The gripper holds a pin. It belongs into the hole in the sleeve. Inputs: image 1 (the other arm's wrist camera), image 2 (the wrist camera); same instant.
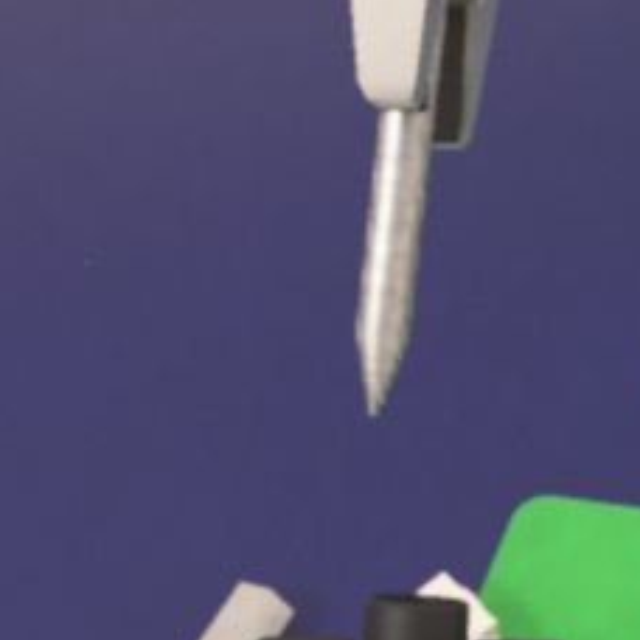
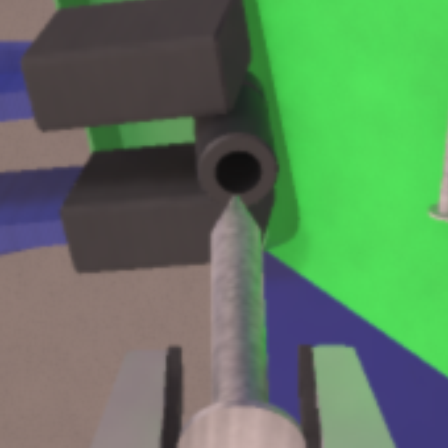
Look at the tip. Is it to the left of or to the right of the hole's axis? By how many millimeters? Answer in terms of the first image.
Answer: left, 5.9 mm
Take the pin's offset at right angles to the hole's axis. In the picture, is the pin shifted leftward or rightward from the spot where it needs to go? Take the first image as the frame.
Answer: It's shifted leftward.
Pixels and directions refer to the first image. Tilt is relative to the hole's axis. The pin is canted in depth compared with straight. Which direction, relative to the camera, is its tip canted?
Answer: Away from the camera
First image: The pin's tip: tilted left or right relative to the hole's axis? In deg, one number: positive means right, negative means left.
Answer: -2
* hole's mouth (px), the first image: x=418, y=598
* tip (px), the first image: x=373, y=415
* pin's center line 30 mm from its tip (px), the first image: x=406, y=124
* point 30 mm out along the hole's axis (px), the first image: x=439, y=307
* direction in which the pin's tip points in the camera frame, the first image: [-0.11, 0.99, 0.00]
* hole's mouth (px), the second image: x=238, y=172
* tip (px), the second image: x=235, y=198
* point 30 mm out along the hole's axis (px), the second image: x=254, y=293
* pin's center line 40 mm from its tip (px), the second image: x=240, y=420
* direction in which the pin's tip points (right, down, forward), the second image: [-0.01, -0.62, 0.78]
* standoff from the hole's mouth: 18.4 mm
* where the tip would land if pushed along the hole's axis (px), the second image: x=227, y=131
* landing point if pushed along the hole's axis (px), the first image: x=360, y=595
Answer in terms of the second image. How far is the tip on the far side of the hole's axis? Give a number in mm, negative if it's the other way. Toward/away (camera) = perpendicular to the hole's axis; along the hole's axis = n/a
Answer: -5.9
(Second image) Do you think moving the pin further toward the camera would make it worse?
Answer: Yes
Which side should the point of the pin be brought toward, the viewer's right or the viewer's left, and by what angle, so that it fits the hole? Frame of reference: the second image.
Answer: The viewer's left, 3°
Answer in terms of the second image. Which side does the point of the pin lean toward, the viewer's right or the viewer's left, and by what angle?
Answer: The viewer's right, 3°
